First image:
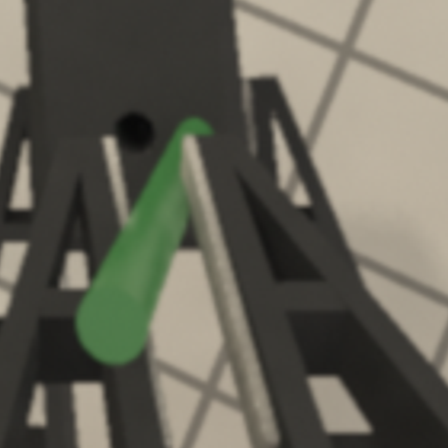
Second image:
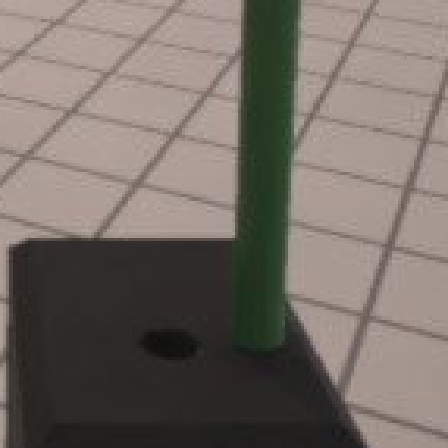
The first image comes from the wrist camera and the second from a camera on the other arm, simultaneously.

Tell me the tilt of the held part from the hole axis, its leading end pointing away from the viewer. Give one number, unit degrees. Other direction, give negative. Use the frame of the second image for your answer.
0.7

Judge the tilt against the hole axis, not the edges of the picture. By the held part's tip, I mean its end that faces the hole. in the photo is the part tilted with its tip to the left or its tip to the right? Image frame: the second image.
right

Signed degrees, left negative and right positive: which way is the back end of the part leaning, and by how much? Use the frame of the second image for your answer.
-2.6°
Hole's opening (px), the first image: [134, 133]
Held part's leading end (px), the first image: [195, 137]
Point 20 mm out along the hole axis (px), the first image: [119, 165]
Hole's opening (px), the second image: [170, 342]
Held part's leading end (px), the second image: [257, 335]
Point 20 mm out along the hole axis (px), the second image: [185, 108]
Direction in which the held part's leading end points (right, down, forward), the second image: [0.05, 0.94, 0.33]
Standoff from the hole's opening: 0.9 mm
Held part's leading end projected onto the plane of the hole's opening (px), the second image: [256, 346]
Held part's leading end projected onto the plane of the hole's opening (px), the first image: [195, 136]
